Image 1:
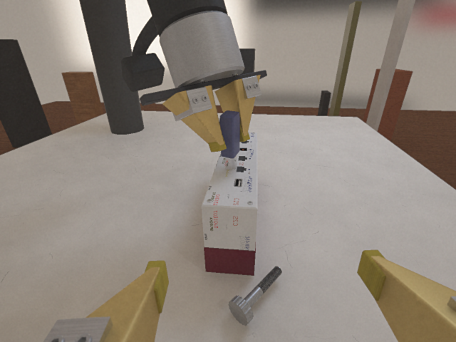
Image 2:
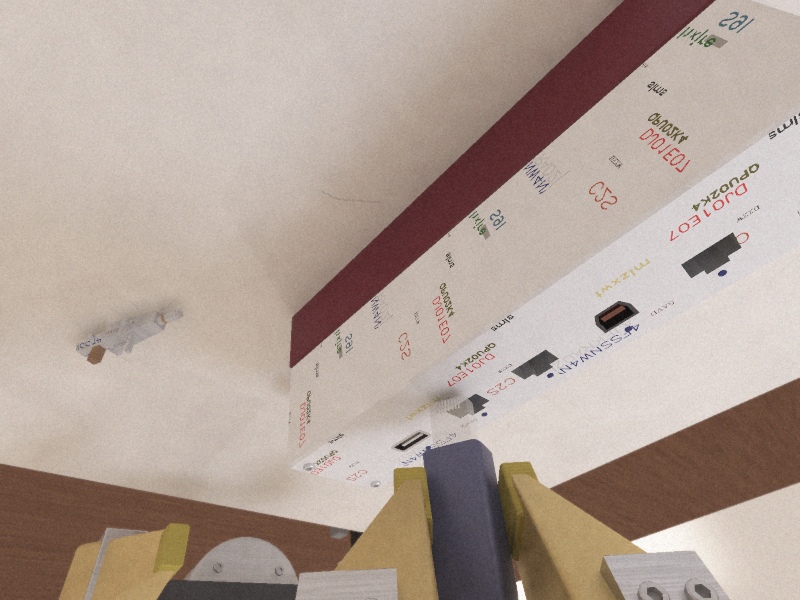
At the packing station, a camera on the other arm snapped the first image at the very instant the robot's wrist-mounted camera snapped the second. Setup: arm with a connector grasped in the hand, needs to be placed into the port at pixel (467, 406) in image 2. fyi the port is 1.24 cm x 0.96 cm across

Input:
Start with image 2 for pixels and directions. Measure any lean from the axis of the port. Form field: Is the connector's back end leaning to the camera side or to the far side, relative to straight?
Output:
The back end leans 4° to the far side.

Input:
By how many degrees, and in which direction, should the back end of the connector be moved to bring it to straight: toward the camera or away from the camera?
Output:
4°, toward the camera

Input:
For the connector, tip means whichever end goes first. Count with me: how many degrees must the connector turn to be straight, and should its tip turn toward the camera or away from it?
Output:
4 degrees, away from the camera.

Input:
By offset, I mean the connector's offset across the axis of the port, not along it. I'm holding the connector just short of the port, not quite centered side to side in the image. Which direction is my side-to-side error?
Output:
Leftward.

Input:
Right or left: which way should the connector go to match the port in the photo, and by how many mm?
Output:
Right, 4.9 mm

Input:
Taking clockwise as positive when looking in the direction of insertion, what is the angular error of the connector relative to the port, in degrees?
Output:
17°

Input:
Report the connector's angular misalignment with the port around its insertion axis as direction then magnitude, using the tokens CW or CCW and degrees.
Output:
CW 17

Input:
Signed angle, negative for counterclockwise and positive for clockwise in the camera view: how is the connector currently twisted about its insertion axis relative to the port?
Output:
17°

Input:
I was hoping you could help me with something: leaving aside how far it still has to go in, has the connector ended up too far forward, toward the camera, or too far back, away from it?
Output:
forward

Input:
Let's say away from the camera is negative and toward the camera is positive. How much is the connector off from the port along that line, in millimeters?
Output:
+8.1 mm

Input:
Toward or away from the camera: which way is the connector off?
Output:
Toward the camera

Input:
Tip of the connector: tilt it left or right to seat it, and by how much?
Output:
Left by 6°

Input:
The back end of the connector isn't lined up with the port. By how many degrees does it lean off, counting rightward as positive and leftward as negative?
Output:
-6°
